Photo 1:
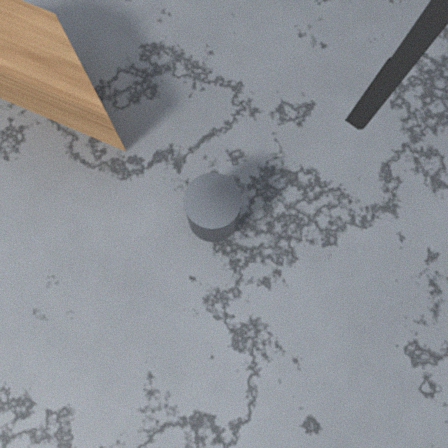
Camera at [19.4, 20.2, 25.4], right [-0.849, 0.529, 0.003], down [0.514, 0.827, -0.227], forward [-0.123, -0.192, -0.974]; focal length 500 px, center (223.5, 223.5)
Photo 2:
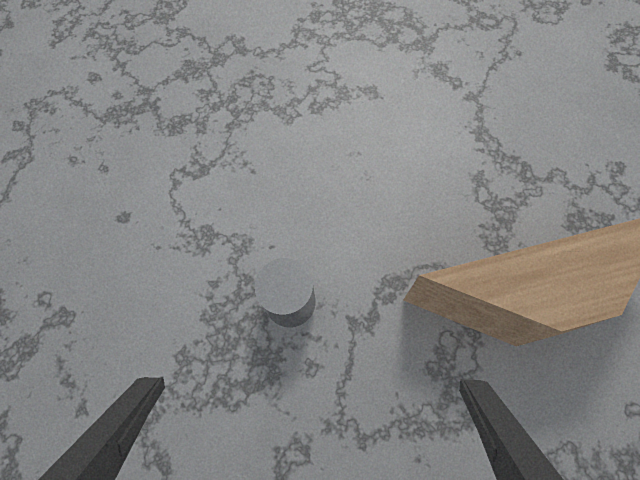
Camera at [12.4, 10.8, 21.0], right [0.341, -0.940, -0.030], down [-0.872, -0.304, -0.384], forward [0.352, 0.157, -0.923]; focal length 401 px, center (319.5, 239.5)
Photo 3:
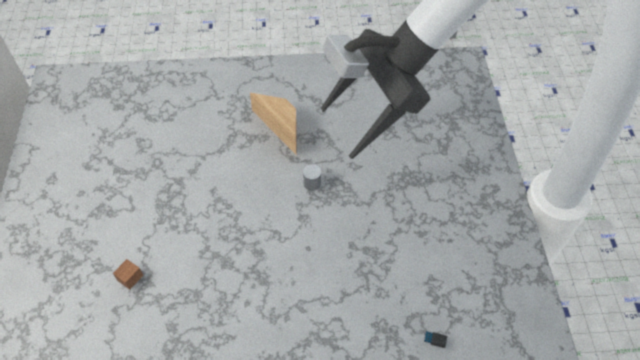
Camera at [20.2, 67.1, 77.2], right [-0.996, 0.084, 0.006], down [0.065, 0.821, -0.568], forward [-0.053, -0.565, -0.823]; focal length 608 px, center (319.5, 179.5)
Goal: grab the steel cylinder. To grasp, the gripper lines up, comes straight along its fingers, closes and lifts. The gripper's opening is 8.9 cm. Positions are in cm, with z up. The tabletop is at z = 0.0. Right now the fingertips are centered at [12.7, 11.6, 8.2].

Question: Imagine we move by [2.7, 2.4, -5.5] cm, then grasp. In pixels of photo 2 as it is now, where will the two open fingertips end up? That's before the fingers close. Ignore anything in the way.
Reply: [193, 312] and [385, 313]

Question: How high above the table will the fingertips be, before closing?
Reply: 2.7 cm

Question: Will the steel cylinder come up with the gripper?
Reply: No.

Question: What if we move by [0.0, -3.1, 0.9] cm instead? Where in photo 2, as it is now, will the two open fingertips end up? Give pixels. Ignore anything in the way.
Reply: [251, 420] and [585, 424]

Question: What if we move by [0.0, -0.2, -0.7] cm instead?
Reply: [179, 383] and [459, 386]

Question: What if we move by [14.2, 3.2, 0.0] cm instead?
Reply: [253, 35] and [457, 32]

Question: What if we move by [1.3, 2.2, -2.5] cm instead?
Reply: [155, 330] and [390, 331]
